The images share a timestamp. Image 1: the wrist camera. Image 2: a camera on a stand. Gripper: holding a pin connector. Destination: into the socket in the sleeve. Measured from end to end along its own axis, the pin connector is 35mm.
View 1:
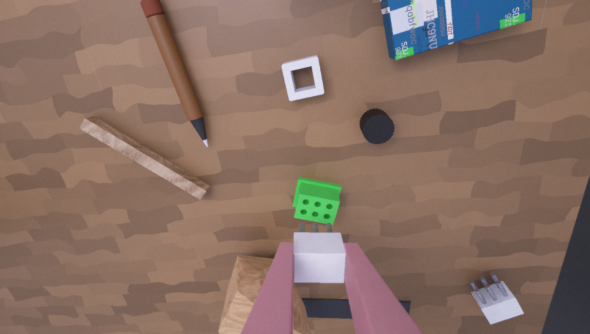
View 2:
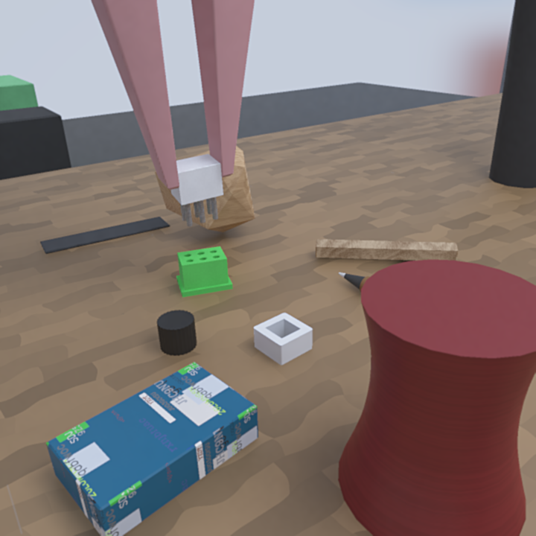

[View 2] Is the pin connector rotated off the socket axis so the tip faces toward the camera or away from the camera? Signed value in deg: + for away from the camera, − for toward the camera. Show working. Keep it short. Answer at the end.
Tip at x=200, y=219
30 mm back along its center line: x=194, y=171
If it were straight, that would be at x=195, y=169
The difference has a component of 1.7 px toward the camera
At about 0.49 px/mm, that's 1.7 / 0.49 = 3.5 mm
Its rear end leans asin(3.5 / 30) = 7° that way, so its tip points away from the camera
=> 7

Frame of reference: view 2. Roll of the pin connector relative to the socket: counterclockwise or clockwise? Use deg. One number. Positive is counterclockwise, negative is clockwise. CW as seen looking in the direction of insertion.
10
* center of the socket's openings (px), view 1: x=316, y=209
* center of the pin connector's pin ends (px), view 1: x=314, y=230
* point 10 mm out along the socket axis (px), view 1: x=316, y=218
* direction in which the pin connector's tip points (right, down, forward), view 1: [0.02, -0.32, 0.95]
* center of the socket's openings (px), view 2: x=201, y=255
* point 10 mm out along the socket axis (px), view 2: x=200, y=240
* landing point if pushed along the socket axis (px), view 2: x=203, y=255
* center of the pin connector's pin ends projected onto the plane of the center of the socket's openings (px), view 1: x=315, y=209
